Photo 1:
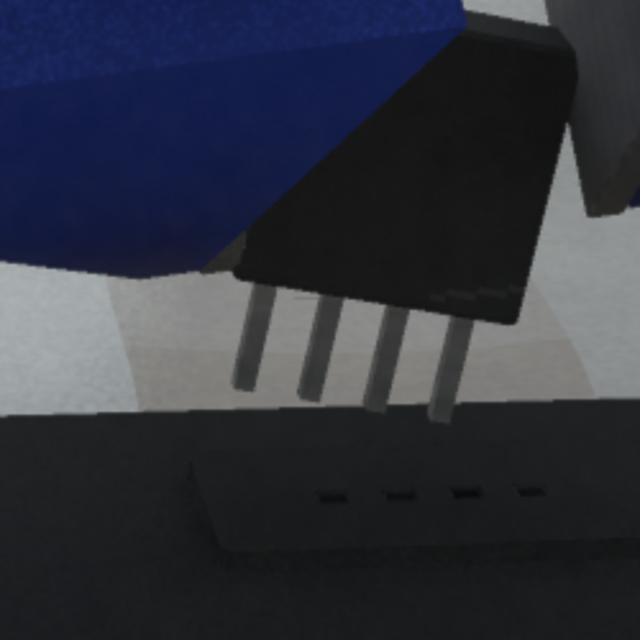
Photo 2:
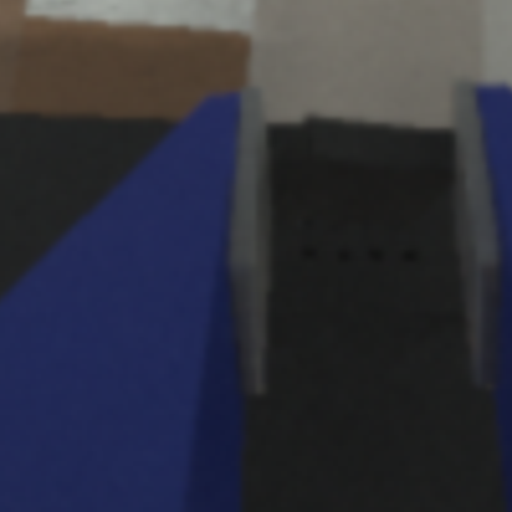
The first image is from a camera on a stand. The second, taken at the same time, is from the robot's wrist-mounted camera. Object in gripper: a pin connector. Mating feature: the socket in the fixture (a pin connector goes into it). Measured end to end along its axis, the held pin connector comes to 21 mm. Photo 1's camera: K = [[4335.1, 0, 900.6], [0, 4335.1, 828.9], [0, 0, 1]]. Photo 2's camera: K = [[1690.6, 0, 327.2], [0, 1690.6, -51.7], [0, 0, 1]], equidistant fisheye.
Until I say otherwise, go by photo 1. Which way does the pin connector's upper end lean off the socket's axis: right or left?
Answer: Right
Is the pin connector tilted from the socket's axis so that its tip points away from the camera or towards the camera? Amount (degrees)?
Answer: Towards, 2°
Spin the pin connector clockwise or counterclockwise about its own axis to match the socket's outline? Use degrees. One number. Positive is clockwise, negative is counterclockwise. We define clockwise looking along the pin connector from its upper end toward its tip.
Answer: 1
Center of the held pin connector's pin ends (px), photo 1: (341, 403)
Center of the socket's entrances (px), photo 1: (433, 492)
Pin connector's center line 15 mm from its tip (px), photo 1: (405, 129)
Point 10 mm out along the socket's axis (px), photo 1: (439, 313)
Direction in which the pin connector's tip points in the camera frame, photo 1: [-0.27, 0.88, 0.38]
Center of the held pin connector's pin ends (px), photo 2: (319, 225)
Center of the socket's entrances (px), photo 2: (360, 254)
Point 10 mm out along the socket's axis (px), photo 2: (371, 219)
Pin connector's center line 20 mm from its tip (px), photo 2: (381, 148)
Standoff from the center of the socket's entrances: 5 mm
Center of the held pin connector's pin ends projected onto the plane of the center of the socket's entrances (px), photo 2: (315, 241)
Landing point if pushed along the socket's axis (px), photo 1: (339, 485)
